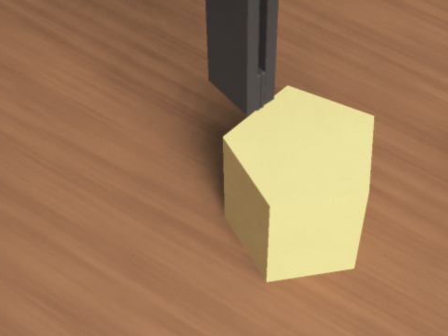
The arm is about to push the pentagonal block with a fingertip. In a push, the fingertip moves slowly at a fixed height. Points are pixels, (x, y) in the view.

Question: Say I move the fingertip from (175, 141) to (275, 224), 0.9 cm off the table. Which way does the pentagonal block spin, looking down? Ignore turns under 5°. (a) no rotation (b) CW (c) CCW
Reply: c
